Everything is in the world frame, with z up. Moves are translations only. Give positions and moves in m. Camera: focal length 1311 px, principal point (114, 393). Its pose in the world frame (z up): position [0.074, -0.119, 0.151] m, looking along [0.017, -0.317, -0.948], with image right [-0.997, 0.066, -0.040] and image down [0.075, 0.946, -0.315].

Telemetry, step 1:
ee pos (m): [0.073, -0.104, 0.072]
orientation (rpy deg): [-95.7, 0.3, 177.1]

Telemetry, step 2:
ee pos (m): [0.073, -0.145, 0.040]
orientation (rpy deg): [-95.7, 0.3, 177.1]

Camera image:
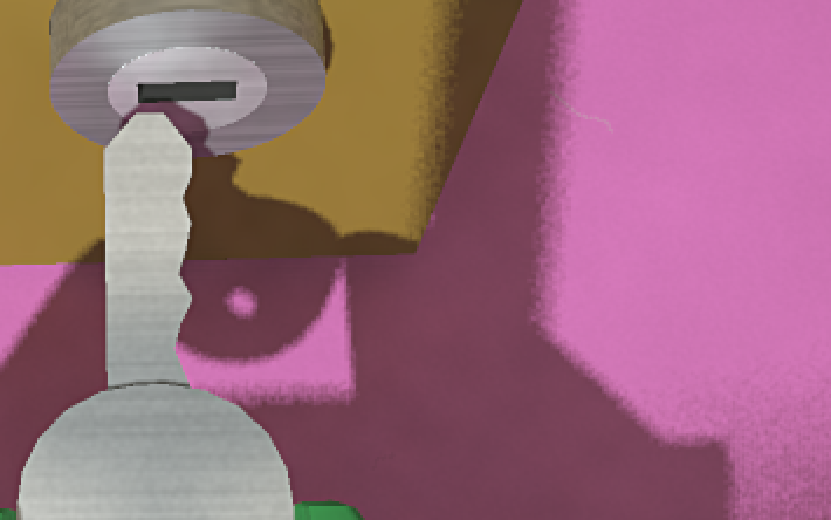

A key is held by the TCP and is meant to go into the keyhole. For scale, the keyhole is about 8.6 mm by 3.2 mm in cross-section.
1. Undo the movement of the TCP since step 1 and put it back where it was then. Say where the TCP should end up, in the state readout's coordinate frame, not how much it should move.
[0.073, -0.104, 0.072]

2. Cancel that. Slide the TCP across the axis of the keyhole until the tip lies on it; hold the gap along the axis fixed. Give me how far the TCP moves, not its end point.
[-0.003, 0.000, 0.000]
